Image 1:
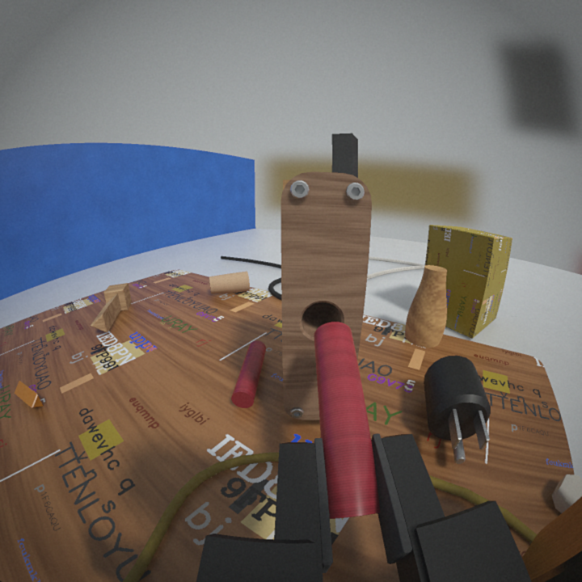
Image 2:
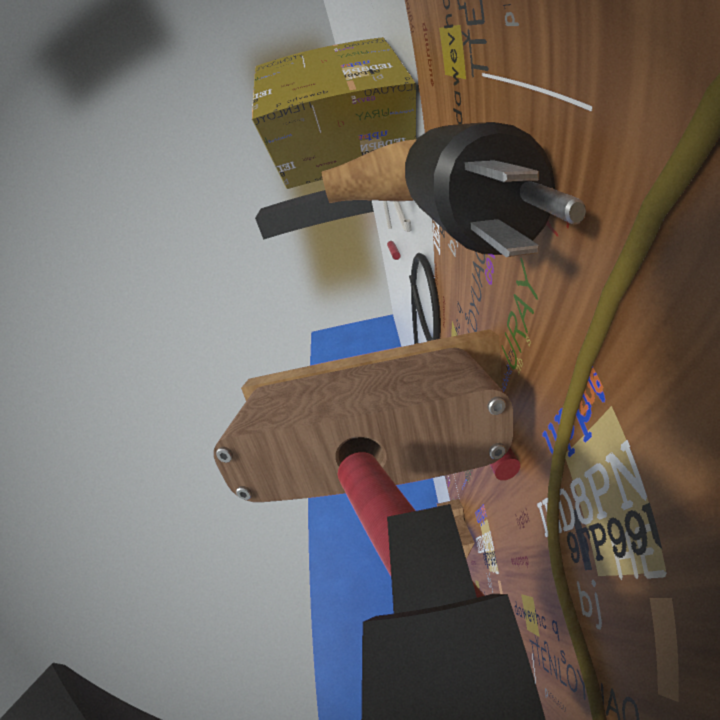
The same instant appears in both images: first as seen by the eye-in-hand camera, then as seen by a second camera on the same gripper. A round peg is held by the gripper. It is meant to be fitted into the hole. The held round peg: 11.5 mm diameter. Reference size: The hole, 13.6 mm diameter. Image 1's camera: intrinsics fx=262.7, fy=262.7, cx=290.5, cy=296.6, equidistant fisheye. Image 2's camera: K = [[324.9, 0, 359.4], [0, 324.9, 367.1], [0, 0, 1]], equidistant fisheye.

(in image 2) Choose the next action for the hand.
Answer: Tilt the round peg's rear end 20 degrees left and 6 degrees away from the camera, pivoting on its tip. Move the round peg 2 mm away from the camera. Then push it straight in.
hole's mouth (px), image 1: (321, 321)
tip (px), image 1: (332, 335)
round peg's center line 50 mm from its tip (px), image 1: (352, 512)
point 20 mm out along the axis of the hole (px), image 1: (328, 354)
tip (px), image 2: (358, 470)
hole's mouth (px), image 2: (360, 457)
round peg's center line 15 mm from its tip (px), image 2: (379, 503)
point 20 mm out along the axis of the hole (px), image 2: (360, 504)
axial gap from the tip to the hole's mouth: 9 mm
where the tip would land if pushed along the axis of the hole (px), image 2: (358, 451)
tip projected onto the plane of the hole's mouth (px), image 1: (329, 321)
